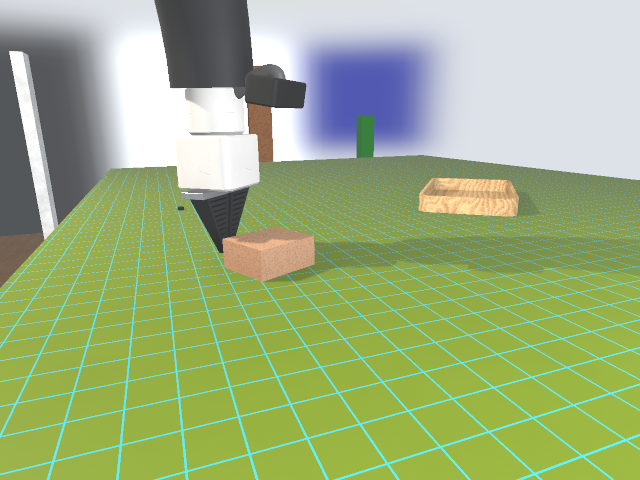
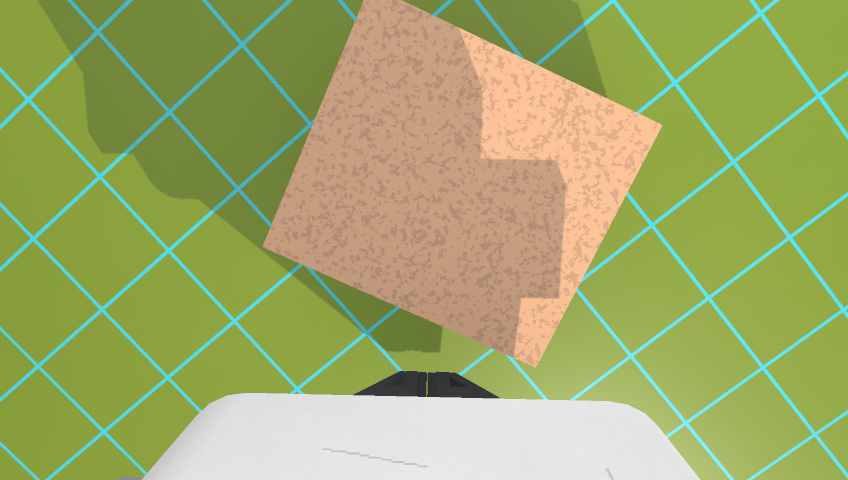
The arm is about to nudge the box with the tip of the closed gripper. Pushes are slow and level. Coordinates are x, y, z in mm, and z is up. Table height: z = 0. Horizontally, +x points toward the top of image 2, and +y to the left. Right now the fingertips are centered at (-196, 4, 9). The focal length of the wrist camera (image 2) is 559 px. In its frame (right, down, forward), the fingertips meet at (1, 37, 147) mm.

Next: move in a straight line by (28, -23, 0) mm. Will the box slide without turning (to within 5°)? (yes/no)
no
